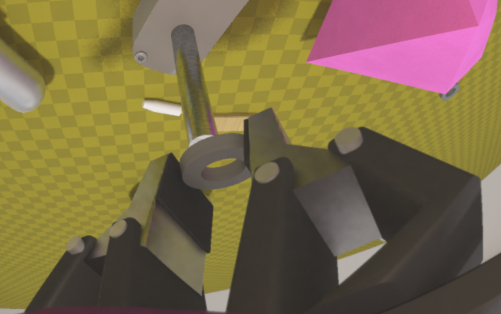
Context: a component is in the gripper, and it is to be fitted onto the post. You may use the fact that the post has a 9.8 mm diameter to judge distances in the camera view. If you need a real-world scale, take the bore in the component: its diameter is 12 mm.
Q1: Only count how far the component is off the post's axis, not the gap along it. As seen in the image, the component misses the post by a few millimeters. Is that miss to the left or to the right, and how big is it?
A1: To the right, 3.4 mm
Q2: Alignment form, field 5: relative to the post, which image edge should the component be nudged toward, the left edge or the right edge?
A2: Left edge
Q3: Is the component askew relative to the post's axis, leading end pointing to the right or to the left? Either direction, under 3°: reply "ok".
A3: ok
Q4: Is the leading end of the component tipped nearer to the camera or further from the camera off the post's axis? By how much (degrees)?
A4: 2.0° nearer
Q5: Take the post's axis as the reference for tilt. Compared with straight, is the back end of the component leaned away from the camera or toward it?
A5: Away from the camera
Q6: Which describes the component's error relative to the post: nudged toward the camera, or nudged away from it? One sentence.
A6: It's nudged toward the camera.
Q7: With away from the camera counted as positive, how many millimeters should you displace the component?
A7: 9.0 mm
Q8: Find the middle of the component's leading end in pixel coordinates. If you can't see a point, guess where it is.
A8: (219, 156)
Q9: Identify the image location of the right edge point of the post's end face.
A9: (220, 140)
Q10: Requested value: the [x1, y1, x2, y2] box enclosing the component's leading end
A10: [179, 132, 258, 175]
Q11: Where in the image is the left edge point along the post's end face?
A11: (189, 148)
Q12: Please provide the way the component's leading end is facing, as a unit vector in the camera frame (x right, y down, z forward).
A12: [-0.33, -0.74, 0.59]
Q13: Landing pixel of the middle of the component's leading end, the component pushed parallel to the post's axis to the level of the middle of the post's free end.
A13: (211, 124)
